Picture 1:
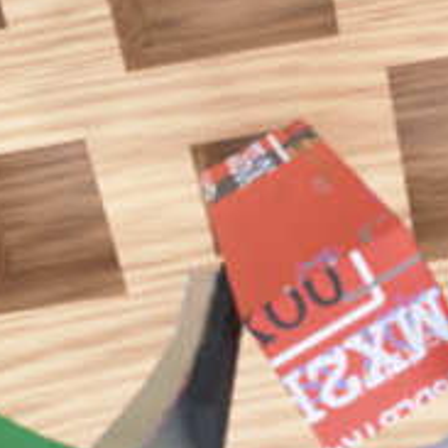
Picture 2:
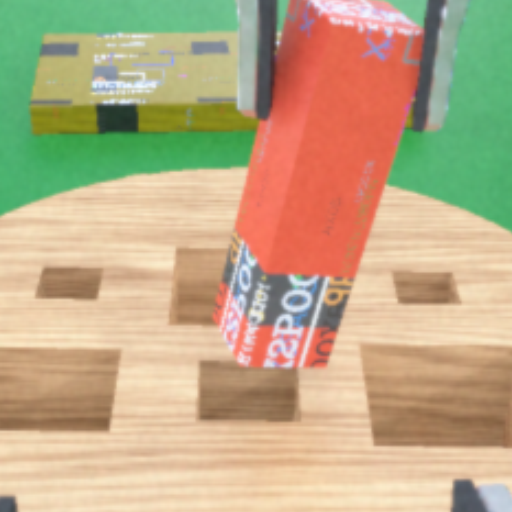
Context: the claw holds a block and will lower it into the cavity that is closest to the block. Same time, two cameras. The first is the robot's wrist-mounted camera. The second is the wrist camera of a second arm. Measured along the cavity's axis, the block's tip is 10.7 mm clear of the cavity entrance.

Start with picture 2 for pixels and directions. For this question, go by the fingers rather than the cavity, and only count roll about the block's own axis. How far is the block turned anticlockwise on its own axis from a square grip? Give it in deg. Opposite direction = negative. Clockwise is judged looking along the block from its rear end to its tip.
27

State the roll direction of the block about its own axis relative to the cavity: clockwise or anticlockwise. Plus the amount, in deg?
anticlockwise, 18°

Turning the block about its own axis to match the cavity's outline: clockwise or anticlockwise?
clockwise

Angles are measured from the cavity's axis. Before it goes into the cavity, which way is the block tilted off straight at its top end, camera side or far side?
Far side

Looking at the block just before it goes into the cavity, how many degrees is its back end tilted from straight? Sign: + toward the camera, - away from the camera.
-4°

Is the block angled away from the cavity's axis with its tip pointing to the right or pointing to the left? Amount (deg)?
left, 12°

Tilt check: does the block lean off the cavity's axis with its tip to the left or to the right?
left

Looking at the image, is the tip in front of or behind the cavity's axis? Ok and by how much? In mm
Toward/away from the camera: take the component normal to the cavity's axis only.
behind, 2.9 mm
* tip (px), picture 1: [278, 194]
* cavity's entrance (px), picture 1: [262, 192]
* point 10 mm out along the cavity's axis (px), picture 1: [258, 211]
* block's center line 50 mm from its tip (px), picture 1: [331, 284]
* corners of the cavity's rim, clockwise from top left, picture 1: [188, 145], [311, 124], [333, 238], [216, 258]
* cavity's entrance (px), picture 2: [248, 390]
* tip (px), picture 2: [268, 343]
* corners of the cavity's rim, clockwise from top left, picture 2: [199, 360], [297, 361], [301, 421], [196, 420]
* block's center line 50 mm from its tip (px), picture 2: [330, 122]
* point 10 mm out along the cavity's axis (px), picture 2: [249, 352]
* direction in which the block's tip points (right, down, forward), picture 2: [-0.22, 0.79, 0.57]
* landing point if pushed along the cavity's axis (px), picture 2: [266, 383]
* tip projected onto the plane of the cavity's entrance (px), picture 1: [281, 175]

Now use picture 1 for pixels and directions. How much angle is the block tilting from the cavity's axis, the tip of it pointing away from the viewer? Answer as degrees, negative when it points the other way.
8
